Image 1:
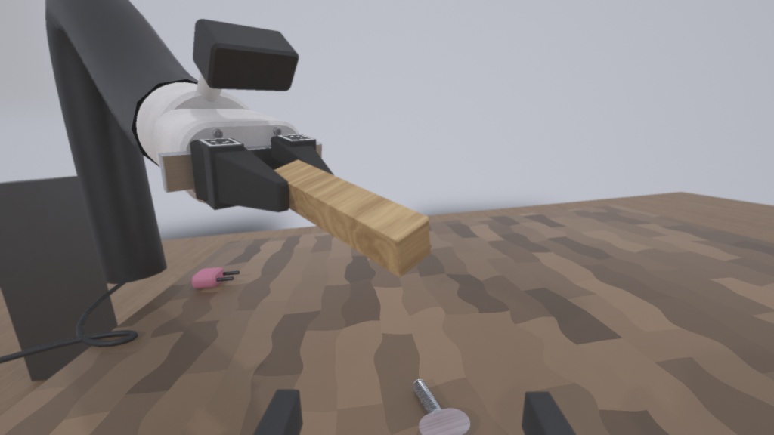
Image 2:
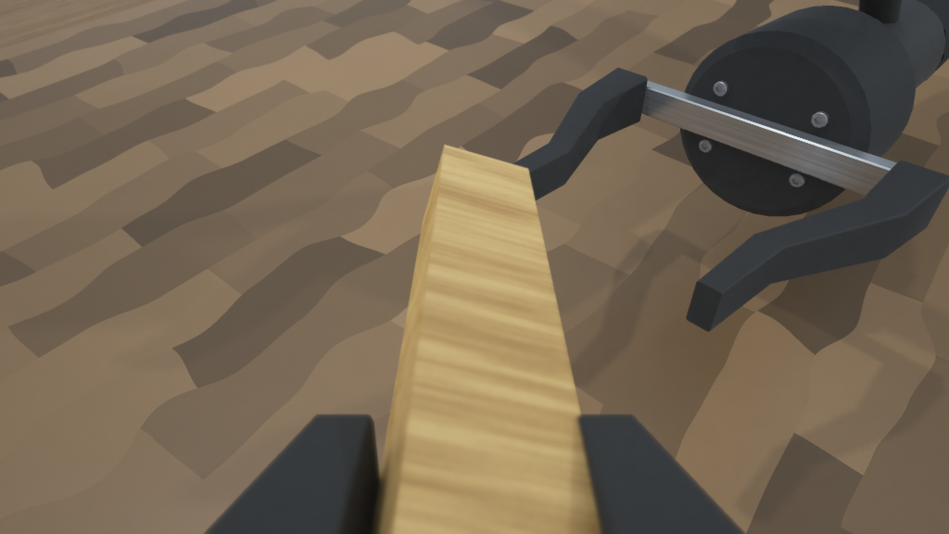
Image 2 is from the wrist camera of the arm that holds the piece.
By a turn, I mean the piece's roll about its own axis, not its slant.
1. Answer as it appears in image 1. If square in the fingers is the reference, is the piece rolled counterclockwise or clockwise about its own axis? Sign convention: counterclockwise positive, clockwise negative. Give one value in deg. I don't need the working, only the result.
17
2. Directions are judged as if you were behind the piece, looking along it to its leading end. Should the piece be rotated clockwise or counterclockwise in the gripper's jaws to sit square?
counterclockwise
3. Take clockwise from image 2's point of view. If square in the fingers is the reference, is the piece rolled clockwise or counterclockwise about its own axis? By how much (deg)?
clockwise, 17°
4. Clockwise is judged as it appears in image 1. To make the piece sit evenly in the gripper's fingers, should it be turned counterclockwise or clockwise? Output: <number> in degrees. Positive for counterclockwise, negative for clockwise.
-17
